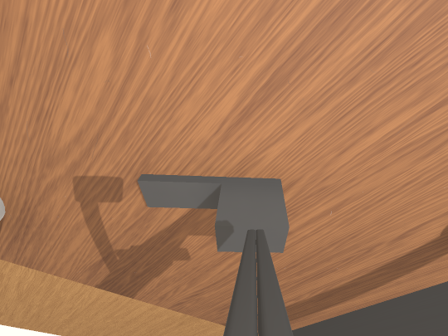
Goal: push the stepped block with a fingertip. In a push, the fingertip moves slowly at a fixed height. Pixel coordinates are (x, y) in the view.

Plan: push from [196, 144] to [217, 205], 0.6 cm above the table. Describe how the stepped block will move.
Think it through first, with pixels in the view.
In the view, it goes mostly down.
The center of mass is at [237, 208]. Projected to the push's height, it's at [238, 193].
The push's line passes left of the center of mass.
Pushing down, left of the center of mass, turns it counterclockwise.
Answer: It slides, and turns counterclockwise by about 35° (seen from above).
